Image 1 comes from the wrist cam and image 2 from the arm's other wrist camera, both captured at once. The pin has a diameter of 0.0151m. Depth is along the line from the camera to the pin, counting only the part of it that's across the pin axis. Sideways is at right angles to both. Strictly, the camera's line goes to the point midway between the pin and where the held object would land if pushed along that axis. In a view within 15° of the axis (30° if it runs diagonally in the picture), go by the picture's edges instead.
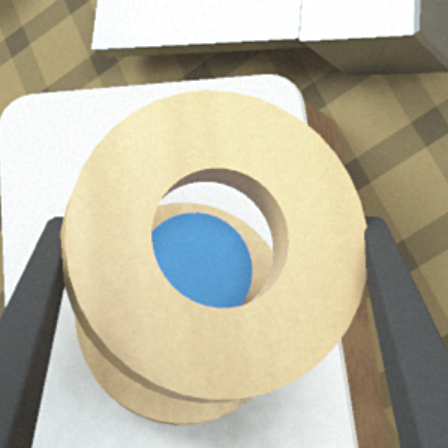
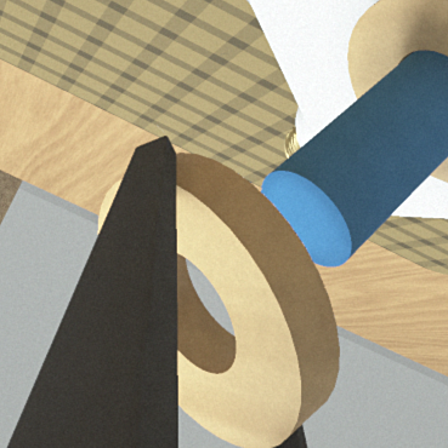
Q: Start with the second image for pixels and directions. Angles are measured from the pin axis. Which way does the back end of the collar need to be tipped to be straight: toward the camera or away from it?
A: The back end needs to be tipped away from the camera.

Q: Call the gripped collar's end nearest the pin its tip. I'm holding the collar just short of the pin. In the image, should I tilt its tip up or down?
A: Up
